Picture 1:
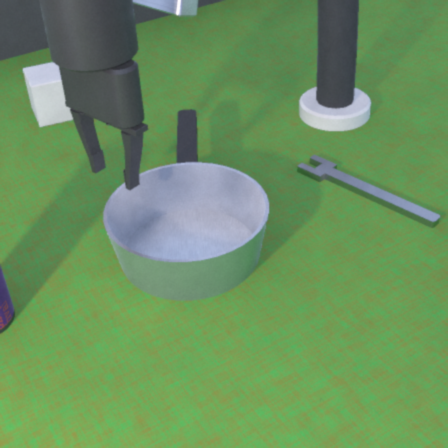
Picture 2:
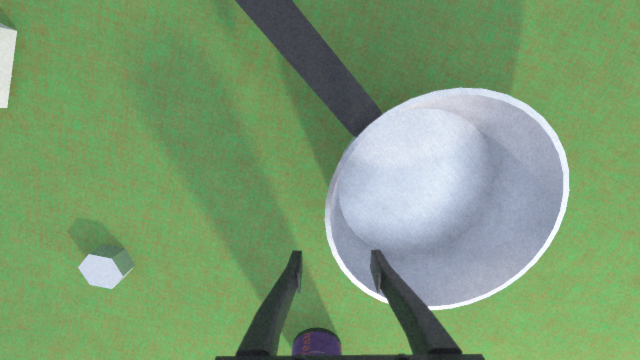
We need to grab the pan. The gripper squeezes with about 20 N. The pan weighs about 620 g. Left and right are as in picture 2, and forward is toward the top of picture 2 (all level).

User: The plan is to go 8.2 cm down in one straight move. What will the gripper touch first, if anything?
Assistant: The pan
